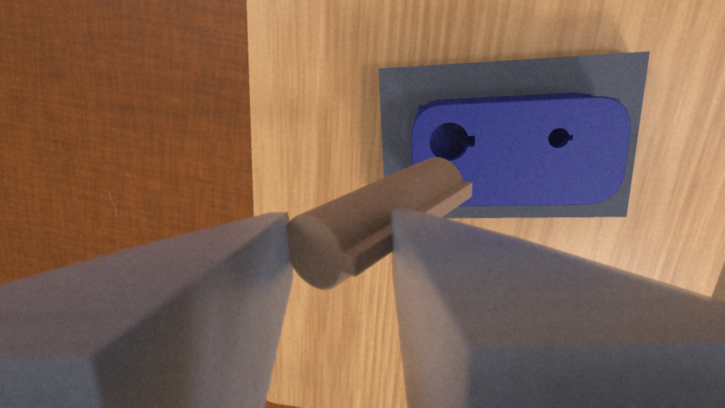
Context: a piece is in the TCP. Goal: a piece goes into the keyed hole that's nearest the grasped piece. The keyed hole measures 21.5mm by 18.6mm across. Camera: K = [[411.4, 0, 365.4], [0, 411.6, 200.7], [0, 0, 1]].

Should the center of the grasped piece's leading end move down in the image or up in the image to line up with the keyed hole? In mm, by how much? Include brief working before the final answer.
Leading end at [438, 183], keyed hole at [449, 141]
Gap along the axis ≈ 66.2 mm
Pushed straight in, it lands at [435, 146]
Its miss has a component of 5.3 px down in the image
Scale that way ≈ 2.06 px/mm
Offset = 5.3 / 2.06 = 2.6 mm
So: 2.6 mm up

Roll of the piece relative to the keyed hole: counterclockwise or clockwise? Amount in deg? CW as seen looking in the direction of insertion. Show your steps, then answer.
Across its leading end, its midline runs from [438, 207] to [439, 158]
Matched to the keyed hole, that would run from [438, 207] to [438, 158]
So it's rolled about 2° clockwise
So: 2° clockwise

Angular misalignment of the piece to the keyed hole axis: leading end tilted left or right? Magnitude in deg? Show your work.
Leading end at [438, 183]
50 mm back along its center line: [342, 236]
If it were straight, that would be at [444, 244]
The difference has a component of 103.9 px left
At about 4.33 px/mm, that's 103.9 / 4.33 = 24.0 mm
Its rear end leans asin(24.0 / 50) = 29° that way, so its leading end points right
So: 29° right

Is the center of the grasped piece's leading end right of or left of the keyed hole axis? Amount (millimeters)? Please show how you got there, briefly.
Leading end at [438, 183], keyed hole at [449, 141]
Gap along the axis ≈ 66.2 mm
Pushed straight in, it lands at [435, 146]
Its miss has a component of 13.7 px left
Scale that way ≈ 2.1 px/mm
Offset = 13.7 / 2.1 = 6.5 mm
So: 6.5 mm left

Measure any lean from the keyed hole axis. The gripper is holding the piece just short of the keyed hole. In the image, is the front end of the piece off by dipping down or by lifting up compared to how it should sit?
up
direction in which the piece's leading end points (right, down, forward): [0.60, -0.29, 0.75]
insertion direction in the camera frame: [0.14, -0.31, 0.94]
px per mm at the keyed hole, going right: 2.1
